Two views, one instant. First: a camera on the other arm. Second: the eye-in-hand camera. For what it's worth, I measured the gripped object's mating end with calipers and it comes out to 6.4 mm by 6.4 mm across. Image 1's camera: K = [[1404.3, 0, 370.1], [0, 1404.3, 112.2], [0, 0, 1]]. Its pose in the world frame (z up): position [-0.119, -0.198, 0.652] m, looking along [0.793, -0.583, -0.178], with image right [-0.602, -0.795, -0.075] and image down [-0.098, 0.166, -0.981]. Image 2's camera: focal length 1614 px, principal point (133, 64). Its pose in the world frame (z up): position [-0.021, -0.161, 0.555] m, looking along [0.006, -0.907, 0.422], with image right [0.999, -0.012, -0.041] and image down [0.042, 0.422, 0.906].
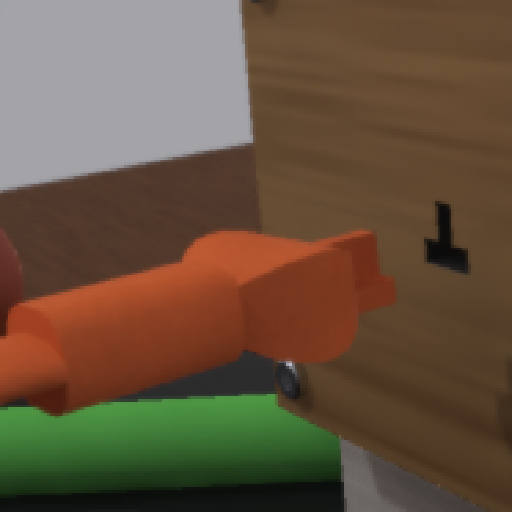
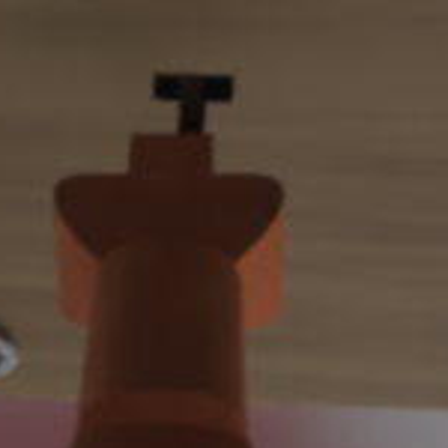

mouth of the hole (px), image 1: (445, 236)
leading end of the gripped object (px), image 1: (372, 263)
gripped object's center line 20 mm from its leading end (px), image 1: (188, 316)
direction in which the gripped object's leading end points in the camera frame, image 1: [0.78, -0.16, 0.61]
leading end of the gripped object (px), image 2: (172, 167)
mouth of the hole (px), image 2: (192, 110)
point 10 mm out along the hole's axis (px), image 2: (196, 167)
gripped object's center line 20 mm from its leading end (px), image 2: (166, 314)
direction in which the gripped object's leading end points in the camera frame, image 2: [0.04, -0.43, 0.90]
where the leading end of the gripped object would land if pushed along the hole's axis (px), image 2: (169, 108)
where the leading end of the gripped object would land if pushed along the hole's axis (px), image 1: (457, 240)

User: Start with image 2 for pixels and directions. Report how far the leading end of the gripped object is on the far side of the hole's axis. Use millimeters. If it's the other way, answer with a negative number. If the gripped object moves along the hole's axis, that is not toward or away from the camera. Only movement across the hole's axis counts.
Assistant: 0

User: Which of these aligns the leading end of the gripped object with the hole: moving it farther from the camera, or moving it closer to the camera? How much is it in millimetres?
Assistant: 0 mm

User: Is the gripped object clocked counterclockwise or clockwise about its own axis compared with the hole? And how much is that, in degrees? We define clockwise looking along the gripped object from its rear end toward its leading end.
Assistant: 3.4 degrees counterclockwise

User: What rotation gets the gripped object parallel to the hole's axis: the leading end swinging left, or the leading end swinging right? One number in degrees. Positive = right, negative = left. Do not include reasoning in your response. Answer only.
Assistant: -2.6

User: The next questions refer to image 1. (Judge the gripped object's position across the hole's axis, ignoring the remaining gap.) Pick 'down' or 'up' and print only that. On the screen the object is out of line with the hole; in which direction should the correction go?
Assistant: up
